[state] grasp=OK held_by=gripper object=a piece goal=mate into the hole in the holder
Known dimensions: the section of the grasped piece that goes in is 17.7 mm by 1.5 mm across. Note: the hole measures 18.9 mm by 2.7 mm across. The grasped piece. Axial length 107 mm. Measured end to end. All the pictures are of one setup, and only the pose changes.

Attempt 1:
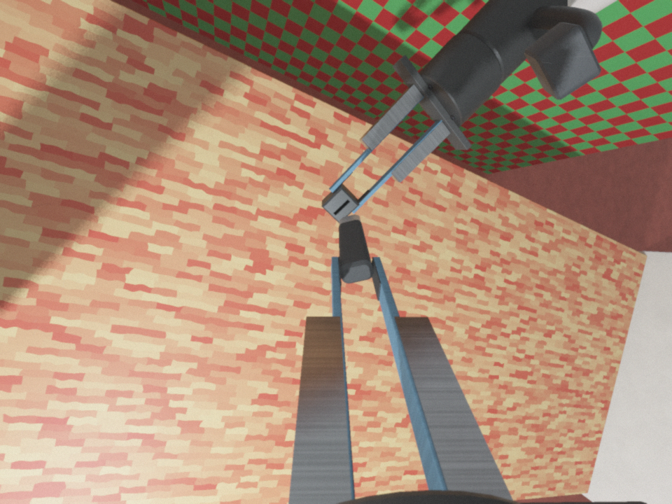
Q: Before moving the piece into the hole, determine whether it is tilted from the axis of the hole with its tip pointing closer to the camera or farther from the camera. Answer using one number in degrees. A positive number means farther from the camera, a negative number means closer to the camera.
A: 2
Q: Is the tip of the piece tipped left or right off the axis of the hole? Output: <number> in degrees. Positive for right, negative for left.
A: 1
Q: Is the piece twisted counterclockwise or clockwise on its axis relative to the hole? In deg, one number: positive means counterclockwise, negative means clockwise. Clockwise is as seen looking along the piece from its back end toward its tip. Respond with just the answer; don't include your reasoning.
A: -30
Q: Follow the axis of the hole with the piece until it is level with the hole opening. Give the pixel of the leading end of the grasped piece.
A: (347, 206)
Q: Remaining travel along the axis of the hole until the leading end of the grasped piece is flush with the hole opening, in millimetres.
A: Unclear from this far: roughly 20 to 50 mm. A closer look would help.

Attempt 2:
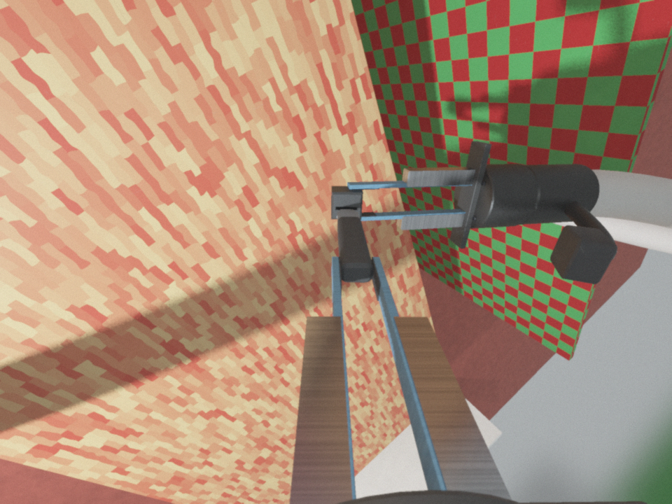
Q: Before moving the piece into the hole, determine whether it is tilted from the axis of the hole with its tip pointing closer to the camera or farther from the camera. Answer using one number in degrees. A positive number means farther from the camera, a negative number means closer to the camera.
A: 0
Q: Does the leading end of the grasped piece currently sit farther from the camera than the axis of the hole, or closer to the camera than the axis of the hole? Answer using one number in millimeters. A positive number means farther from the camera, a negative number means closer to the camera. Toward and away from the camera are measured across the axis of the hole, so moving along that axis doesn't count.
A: 0.0
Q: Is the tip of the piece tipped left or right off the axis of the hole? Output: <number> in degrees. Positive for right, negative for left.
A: 0
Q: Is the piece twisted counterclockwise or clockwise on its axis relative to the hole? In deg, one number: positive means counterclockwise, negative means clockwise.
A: 0
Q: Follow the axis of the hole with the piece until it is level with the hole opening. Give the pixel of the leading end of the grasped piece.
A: (346, 208)
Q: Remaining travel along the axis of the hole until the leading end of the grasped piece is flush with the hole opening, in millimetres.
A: Unclear from this far: roughly 0 to 24 mm. A closer look would help.

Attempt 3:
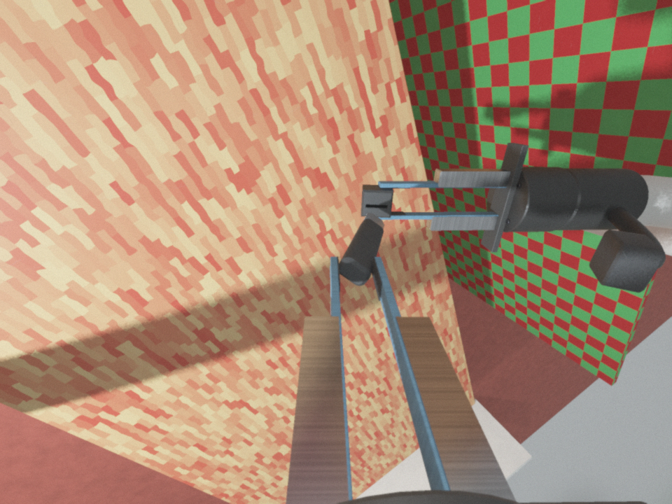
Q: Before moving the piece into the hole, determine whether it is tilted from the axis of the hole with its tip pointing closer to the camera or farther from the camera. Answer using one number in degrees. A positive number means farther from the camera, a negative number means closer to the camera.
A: 4
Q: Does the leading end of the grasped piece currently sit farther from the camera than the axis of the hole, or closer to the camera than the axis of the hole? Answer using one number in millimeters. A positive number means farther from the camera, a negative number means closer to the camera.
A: 5.4
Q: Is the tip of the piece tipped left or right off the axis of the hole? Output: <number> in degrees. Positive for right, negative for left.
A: 9
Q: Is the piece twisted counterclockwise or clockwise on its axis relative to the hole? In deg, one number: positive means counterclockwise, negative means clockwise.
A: -31
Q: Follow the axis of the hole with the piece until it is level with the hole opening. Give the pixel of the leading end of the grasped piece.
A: (376, 212)
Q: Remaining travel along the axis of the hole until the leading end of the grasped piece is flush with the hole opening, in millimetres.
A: Unclear from this far: roughly 6 to 33 mm. A closer look would help.

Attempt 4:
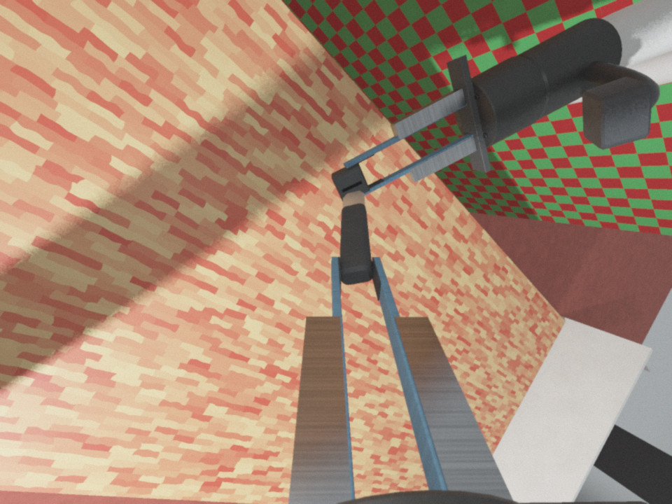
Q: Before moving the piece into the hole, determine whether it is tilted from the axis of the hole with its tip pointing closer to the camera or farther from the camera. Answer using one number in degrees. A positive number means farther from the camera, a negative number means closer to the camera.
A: -8
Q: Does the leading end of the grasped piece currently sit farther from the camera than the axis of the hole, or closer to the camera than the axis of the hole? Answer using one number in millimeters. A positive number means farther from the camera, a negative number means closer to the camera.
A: -0.3
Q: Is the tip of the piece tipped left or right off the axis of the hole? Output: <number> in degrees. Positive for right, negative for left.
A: 6
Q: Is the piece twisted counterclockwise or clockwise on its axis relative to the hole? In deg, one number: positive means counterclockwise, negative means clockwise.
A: -10
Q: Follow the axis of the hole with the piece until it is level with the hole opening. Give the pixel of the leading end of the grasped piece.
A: (351, 186)
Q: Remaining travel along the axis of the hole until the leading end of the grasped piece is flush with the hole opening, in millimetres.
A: Unclear from this far: roughly 12 to 40 mm. A closer look would help.

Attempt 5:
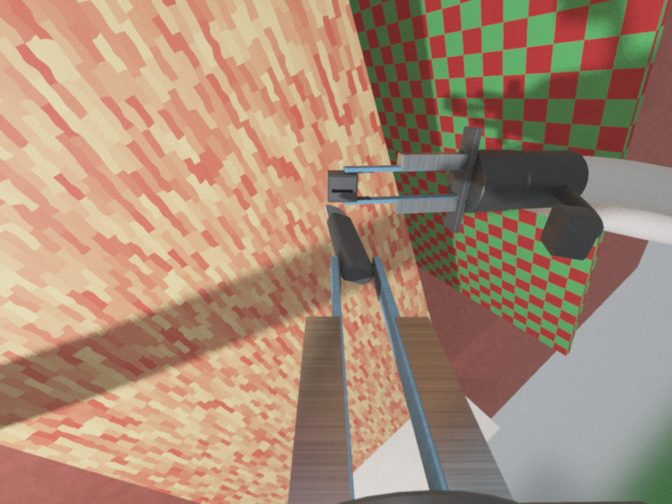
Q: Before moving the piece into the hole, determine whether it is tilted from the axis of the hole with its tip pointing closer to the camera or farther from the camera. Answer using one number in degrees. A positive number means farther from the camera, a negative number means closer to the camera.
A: -3
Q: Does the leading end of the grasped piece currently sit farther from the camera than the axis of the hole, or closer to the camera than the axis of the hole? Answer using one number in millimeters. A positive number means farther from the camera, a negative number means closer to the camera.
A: 7.4
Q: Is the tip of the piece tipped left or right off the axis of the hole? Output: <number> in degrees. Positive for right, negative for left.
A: -6
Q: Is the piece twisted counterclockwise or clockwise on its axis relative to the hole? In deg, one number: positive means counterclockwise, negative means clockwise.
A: -19
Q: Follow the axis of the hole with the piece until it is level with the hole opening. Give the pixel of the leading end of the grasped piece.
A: (333, 200)
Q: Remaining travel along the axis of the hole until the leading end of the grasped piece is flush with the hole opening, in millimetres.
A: Unclear from this far: roughly 11 to 39 mm. A closer look would help.

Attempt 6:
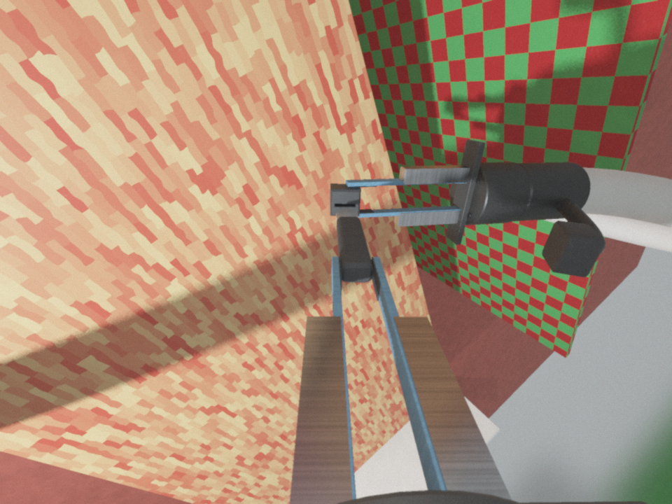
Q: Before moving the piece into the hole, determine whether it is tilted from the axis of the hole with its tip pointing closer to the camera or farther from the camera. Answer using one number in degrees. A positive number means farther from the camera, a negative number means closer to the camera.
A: 0
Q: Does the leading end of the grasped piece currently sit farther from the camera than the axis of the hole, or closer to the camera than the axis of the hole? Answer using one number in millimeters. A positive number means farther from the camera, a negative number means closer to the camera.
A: 0.0
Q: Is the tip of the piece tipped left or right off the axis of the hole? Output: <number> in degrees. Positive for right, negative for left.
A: 0
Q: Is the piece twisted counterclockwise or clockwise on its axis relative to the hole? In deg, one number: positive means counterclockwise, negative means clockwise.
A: 0
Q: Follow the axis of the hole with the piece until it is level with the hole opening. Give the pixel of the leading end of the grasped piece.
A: (345, 205)
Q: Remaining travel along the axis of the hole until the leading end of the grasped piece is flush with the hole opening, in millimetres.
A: Unclear from this far: roughly 5 to 33 mm. A closer look would help.

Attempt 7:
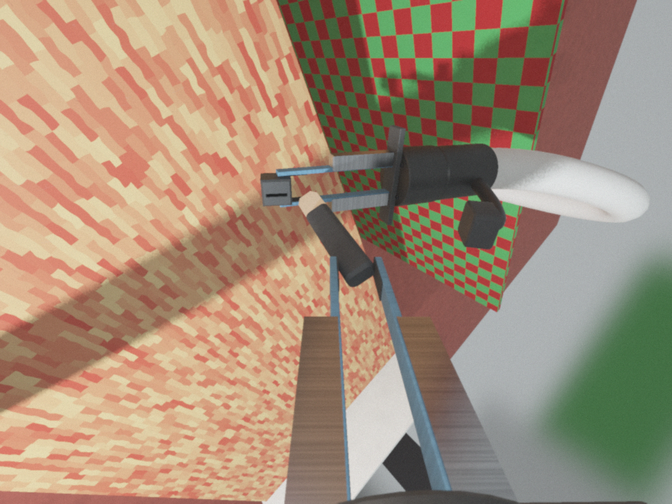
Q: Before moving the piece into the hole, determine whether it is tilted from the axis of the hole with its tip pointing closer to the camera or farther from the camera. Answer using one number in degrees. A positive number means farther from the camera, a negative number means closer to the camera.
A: -6
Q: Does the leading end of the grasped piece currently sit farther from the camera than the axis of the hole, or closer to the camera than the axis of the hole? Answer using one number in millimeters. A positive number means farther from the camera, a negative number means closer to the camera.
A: -7.9
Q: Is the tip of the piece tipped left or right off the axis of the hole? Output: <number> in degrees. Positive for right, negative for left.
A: -10
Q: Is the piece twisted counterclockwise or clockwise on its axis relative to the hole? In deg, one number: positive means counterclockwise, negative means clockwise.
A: 31
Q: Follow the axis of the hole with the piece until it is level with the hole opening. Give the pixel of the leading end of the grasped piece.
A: (301, 183)
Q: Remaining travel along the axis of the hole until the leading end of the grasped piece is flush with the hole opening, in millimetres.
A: Unclear from this far: roughly 23 to 52 mm. A closer look would help.

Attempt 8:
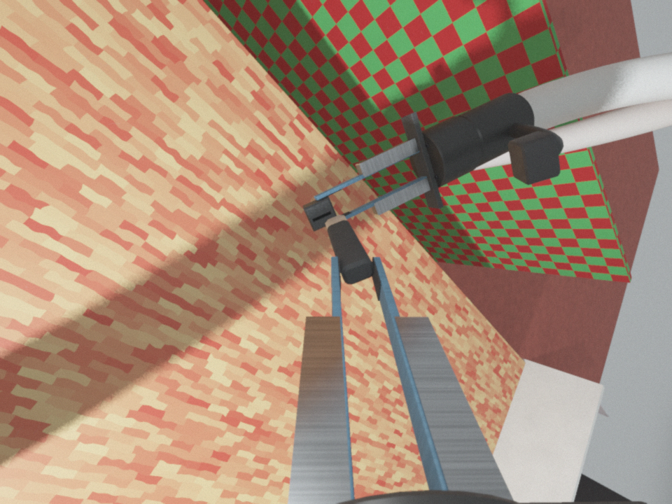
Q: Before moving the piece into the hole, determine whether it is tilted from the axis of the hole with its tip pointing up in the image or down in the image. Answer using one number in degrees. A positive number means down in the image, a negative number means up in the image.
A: -6
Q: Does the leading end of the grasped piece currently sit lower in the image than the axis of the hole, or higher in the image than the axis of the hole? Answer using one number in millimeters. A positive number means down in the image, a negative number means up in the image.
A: -4.2
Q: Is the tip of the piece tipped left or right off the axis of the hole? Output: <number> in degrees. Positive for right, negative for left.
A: 0
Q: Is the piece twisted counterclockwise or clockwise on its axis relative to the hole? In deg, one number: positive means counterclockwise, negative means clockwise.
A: -1
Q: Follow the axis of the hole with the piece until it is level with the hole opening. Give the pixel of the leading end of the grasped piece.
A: (330, 212)
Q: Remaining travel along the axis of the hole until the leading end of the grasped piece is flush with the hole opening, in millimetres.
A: Unclear when looking along the axis: roughly 21 to 51 mm. A side view would help.
